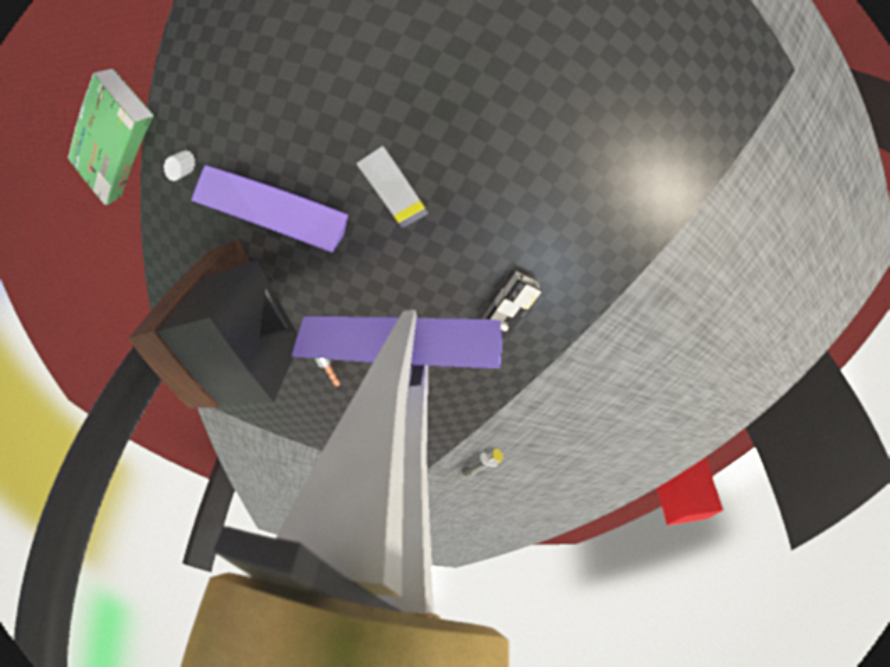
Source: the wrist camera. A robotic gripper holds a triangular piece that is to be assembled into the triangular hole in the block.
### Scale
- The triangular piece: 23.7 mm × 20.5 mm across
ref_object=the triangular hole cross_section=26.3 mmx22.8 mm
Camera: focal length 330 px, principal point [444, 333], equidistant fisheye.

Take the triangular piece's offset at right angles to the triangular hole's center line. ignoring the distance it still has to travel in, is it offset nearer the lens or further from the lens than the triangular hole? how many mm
further from the lens, 4 mm
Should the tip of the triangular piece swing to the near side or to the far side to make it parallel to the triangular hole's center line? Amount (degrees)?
Near side, 3°
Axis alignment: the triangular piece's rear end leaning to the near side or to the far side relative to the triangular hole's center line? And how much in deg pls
Near side, 3°
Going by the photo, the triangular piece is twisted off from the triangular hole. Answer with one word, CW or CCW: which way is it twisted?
CW
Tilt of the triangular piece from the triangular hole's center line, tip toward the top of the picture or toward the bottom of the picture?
Up
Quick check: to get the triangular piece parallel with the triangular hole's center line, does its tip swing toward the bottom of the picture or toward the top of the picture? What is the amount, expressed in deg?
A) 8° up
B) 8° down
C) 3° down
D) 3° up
B
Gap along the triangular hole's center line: 18 mm
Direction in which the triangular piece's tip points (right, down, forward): [-0.98, -0.03, 0.18]
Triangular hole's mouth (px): [271, 318]
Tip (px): [304, 341]
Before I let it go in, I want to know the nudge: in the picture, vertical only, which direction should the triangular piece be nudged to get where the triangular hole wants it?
Up
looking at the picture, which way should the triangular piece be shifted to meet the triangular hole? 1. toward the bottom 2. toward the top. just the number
2
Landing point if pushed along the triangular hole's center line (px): [279, 345]
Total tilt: 9°
